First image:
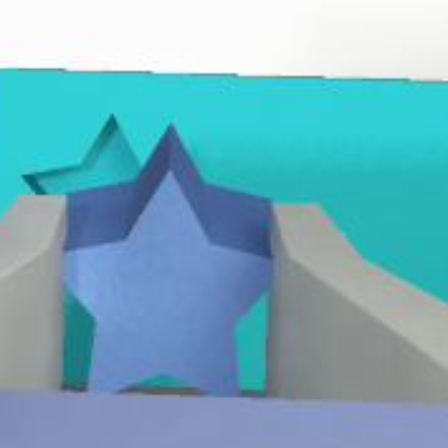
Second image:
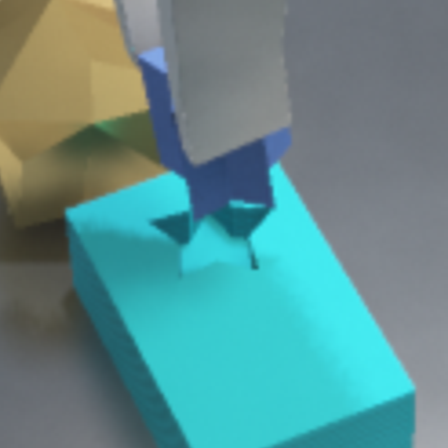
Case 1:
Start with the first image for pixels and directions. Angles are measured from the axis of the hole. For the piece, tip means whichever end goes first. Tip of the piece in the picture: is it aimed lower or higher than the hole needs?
higher
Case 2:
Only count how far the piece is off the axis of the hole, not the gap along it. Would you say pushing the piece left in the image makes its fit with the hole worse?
No
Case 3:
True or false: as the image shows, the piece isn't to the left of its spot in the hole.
True
